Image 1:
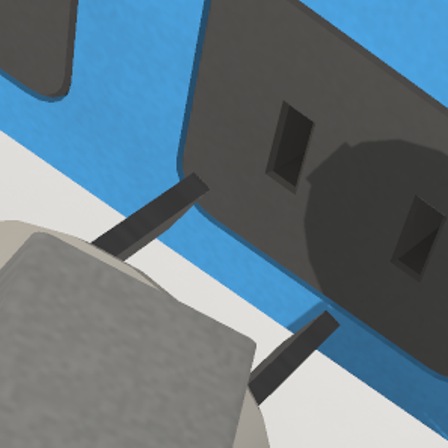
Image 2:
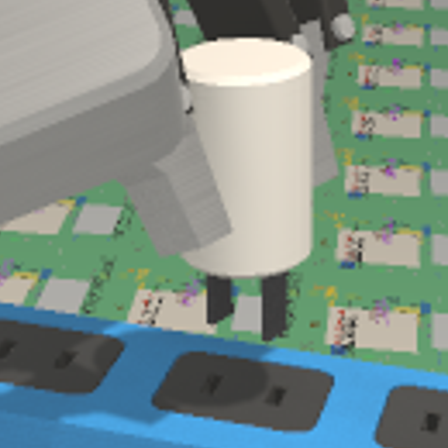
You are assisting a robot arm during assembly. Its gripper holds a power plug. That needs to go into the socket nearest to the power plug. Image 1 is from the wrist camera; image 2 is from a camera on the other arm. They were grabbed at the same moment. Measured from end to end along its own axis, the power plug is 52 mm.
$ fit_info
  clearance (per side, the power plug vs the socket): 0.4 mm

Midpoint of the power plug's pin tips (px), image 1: [250, 267]
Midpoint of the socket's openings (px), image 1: [354, 194]
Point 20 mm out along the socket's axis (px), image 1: [185, 309]
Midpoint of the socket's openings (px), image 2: [244, 389]
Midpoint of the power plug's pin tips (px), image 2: [247, 328]
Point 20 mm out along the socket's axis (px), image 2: [249, 295]
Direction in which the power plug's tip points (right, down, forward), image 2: [0.03, 0.86, 0.50]
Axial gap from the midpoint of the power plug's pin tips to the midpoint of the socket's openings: 13 mm
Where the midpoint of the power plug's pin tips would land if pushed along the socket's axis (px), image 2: [243, 389]
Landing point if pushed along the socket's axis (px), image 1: [354, 196]
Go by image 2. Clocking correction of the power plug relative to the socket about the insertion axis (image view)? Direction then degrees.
CCW 22 deg
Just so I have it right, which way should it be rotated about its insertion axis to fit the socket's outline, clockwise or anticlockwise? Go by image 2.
Anticlockwise
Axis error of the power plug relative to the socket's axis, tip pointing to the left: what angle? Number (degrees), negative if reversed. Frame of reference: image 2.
-4
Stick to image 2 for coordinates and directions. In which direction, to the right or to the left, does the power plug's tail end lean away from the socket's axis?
Left
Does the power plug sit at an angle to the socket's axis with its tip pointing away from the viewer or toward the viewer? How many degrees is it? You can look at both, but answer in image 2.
Toward, 1°
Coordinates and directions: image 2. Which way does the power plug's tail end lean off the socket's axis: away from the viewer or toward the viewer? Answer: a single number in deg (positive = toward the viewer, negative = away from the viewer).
-1
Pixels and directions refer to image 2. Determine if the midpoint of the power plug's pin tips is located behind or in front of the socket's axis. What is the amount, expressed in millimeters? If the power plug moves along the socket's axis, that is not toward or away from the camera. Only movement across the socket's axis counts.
0 mm
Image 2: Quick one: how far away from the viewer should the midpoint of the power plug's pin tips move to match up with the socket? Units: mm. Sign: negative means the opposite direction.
0
